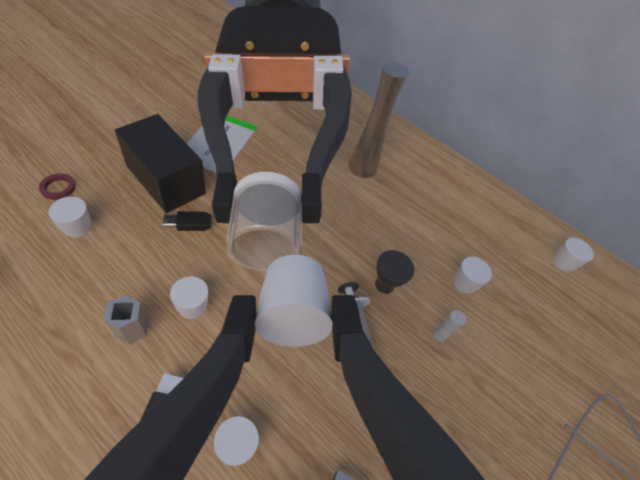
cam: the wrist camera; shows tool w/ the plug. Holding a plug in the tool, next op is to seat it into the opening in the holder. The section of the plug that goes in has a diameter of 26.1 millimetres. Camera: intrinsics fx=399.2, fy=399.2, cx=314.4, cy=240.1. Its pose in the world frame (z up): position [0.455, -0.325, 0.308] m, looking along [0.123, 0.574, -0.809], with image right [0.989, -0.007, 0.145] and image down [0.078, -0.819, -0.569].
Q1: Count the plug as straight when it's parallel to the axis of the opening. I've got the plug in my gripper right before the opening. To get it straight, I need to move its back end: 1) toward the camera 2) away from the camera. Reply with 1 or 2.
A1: 2
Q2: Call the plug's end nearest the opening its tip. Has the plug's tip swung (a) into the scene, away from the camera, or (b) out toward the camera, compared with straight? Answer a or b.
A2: a
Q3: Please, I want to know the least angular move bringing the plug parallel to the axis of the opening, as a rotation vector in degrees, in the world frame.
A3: [6, 0, 1]
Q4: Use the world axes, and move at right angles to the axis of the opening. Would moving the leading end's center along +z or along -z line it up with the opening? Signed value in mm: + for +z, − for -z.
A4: -1
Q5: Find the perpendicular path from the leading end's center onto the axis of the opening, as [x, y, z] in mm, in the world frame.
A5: [-13.1, -0.1, -1.4]
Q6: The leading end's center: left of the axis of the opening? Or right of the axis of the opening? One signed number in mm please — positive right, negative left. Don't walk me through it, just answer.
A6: 13
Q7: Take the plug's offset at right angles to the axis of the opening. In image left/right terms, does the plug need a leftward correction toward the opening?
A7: Yes
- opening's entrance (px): (263, 250)
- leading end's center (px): (295, 273)
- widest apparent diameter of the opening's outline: 65 px
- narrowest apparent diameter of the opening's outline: 39 px
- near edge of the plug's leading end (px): (297, 254)
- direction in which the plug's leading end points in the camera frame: [-0.01, -0.71, 0.70]
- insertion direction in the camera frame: [-0.02, -0.78, 0.63]
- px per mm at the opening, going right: 2.4
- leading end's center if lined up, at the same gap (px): (262, 273)
